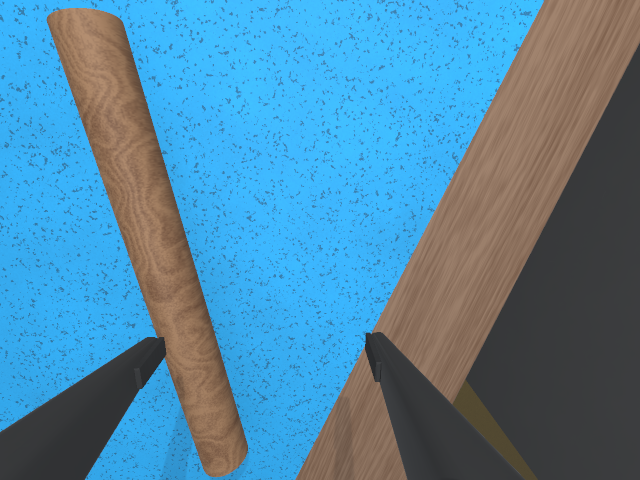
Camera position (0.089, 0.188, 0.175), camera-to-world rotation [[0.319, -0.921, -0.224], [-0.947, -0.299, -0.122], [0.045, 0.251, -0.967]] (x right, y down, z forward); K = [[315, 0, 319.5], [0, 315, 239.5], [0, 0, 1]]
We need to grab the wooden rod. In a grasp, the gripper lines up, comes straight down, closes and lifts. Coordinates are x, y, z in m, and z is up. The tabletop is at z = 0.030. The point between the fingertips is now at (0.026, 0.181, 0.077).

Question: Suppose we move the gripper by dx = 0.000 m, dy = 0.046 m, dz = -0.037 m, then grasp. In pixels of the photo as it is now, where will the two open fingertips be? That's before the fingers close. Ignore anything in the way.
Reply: (98, 270) and (255, 268)

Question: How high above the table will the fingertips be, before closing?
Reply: 0.010 m

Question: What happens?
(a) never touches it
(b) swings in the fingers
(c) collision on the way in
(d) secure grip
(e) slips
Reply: d

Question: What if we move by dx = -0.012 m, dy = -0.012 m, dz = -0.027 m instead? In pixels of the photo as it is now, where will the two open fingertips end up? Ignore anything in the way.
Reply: (213, 339) and (369, 335)
